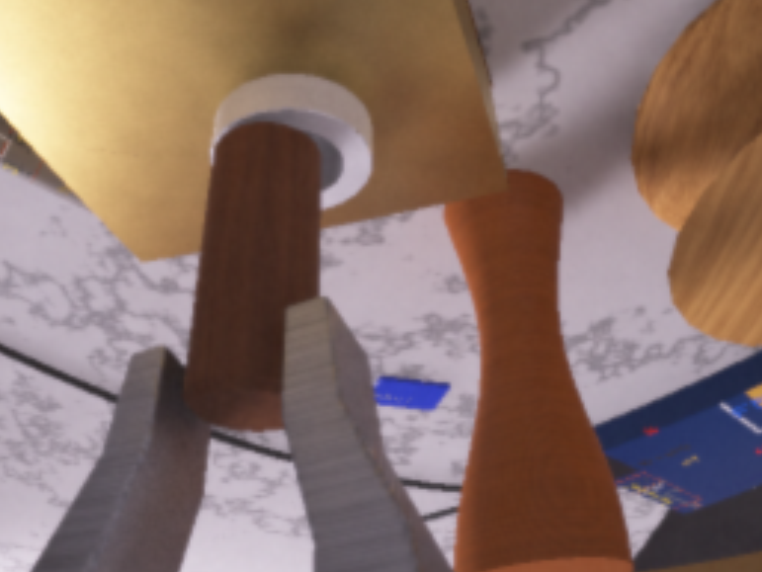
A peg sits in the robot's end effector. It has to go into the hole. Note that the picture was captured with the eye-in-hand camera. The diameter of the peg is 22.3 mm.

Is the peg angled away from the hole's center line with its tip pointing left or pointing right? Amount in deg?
left, 0.1 degrees

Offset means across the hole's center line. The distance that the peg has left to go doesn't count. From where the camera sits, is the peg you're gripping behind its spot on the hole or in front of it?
In front

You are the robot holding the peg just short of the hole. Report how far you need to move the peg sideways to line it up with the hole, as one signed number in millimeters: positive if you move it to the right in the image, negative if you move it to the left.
+5.0 mm

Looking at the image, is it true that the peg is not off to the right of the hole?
Yes

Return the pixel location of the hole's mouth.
(291, 165)

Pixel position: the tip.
(267, 152)

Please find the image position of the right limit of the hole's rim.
(344, 168)

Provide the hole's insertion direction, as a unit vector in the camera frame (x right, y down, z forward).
[0.04, -0.74, 0.67]

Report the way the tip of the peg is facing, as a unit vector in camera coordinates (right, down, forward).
[0.03, -0.73, 0.68]

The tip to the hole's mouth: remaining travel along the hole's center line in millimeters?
1.2 mm

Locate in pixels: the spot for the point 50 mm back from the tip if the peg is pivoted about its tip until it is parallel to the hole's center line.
(250, 377)

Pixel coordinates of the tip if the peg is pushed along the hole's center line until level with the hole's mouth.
(268, 148)
